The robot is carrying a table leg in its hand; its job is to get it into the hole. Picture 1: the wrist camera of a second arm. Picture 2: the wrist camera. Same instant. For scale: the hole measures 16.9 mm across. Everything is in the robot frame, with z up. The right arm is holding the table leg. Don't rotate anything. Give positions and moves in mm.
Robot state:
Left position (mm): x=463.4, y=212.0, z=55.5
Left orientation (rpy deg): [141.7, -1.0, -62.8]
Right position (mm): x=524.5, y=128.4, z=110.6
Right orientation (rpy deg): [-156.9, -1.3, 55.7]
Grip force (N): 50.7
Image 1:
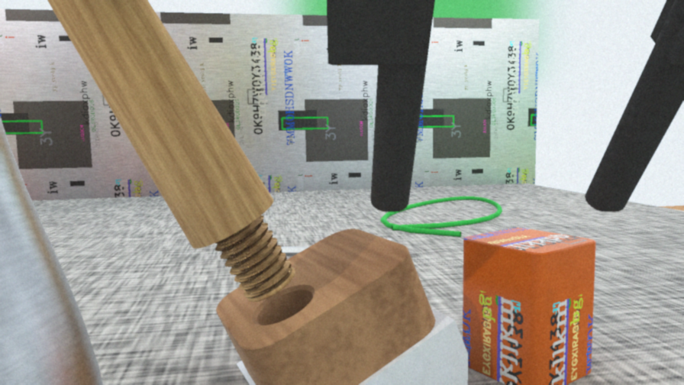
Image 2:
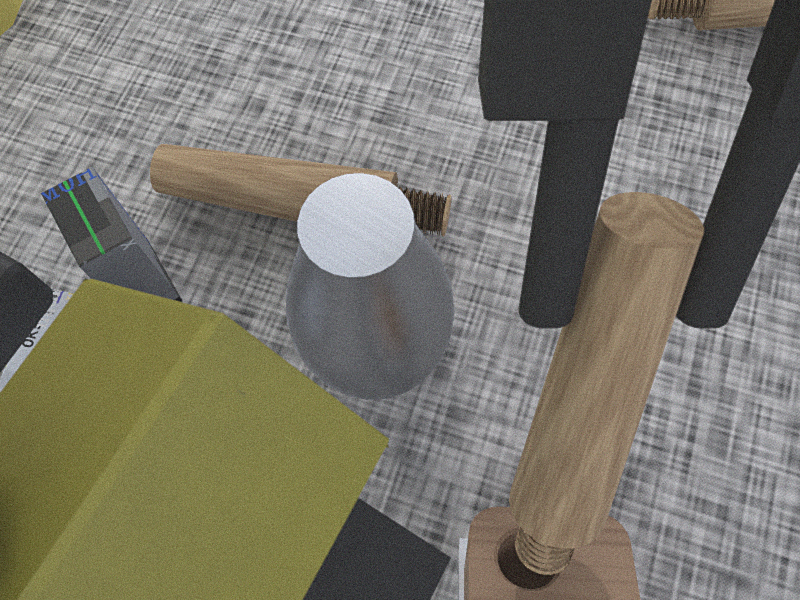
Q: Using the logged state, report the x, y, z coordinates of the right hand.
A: x=524.5, y=128.4, z=110.6
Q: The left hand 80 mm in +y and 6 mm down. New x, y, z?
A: x=463.4, y=292.0, z=49.5
